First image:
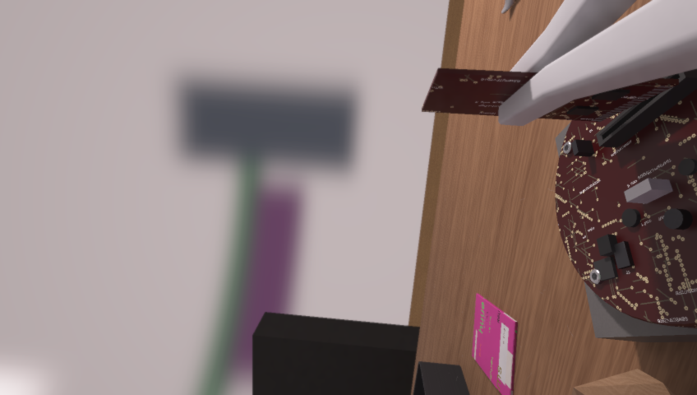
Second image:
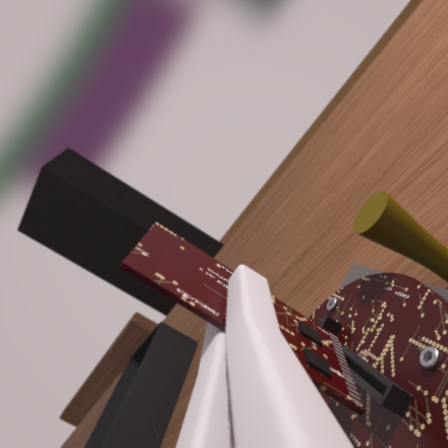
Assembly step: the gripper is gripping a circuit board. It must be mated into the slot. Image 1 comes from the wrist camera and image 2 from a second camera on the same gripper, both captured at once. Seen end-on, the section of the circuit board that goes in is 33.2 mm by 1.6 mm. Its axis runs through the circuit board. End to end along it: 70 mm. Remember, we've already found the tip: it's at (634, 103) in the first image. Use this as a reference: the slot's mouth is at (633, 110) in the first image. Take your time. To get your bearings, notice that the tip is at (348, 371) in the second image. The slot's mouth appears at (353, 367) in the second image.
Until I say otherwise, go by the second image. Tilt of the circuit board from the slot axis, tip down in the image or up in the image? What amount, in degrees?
Down, 1.0 deg

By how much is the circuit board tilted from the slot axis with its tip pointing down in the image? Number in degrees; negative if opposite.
1.0

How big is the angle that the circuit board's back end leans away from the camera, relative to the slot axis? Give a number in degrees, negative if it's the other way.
1.9

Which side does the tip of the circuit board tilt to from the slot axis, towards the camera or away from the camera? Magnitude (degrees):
Towards, 1.9 deg

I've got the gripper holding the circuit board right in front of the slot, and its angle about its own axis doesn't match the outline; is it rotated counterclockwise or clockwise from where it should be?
It's rotated 18.8° clockwise from where it should be.

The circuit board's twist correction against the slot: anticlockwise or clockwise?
The twist correction is anticlockwise.

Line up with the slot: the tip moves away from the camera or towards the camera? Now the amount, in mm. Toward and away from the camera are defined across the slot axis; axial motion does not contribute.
Away, 4.7 mm

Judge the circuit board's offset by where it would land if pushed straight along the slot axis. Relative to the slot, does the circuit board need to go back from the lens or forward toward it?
Back from the lens, 4.7 mm.
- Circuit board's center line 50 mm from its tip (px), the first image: (484, 95)
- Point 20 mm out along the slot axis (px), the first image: (576, 106)
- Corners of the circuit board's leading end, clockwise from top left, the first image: (600, 117), (679, 79), (679, 84), (600, 121)
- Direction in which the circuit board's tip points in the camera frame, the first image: [0.99, 0.08, -0.08]
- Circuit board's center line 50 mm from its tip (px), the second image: (202, 280)
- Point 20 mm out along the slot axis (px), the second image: (300, 334)
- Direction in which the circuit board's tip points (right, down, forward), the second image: [0.83, 0.55, 0.12]
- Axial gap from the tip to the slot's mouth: 3.9 mm
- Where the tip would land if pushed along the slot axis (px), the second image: (359, 377)
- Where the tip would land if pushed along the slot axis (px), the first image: (646, 104)
